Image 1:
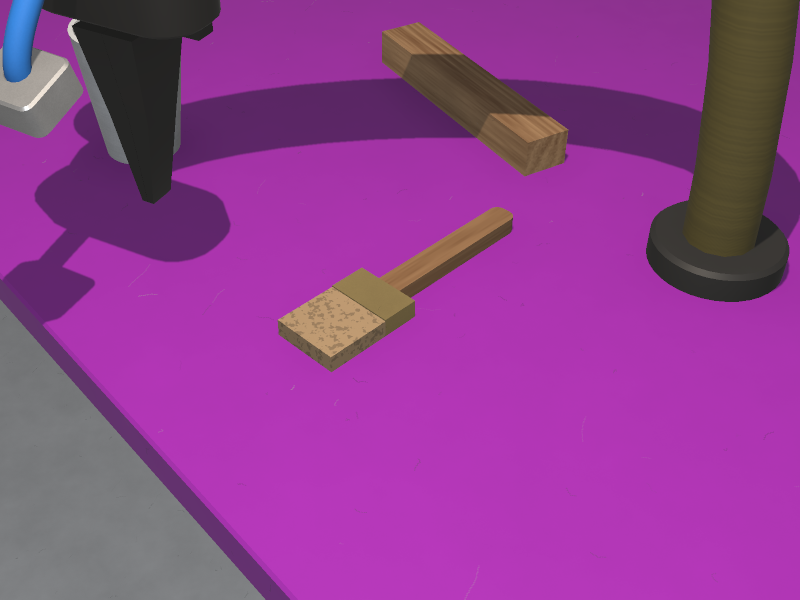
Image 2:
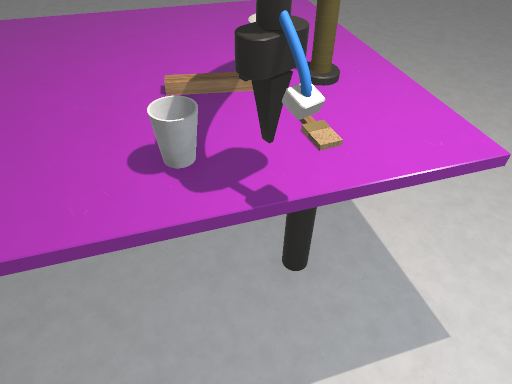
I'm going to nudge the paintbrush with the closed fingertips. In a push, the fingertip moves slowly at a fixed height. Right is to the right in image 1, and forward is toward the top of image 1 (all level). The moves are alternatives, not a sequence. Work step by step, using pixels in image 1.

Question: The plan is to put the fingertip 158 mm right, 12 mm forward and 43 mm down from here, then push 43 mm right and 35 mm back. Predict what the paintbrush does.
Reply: Center of mass: (391, 290)
Path: (406, 243) to (474, 277)
Looking along the push, its line passes 43 mm left of the center of mass.
Pushing on the left turns it clockwise.
Answer: It slides, and turns clockwise by about 30° (seen from above).

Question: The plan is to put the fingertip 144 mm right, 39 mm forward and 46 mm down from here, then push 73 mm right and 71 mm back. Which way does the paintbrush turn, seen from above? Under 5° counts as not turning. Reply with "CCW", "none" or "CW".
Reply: Center of mass: (391, 290)
Path: (386, 223) to (500, 290)
Looking along the push, its line passes 50 mm left of the center of mass.
Pushing on the left turns it clockwise.
Answer: CW

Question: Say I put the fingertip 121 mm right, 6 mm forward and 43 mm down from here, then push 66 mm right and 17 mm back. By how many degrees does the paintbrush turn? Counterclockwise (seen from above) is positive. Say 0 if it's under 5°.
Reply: Center of mass: (391, 290)
Path: (351, 248) to (452, 265)
Looking along the push, its line passes 33 mm left of the center of mass.
Pushing on the left turns it clockwise.
Answer: -17

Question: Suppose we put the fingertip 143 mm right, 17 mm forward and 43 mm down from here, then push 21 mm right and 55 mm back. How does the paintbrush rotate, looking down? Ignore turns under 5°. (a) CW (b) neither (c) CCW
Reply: Center of mass: (391, 290)
Path: (384, 238) to (417, 291)
Looking along the push, its line passes 14 mm left of the center of mass.
Pushing on the left turns it clockwise.
Answer: a

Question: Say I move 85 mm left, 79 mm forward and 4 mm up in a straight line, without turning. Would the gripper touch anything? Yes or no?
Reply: Path of the gripper's tip: (157, 197) to (51, 125)
Height above the table: 51 mm to 56 mm
Nothing is in the way.
Answer: No

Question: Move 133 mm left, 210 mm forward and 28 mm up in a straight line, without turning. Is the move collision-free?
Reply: Path of the gripper's tip: (157, 197) to (25, 9)
Height above the table: 51 mm to 79 mm
After 118 mm, a finger hits the cup at (91, 47).
Answer: No
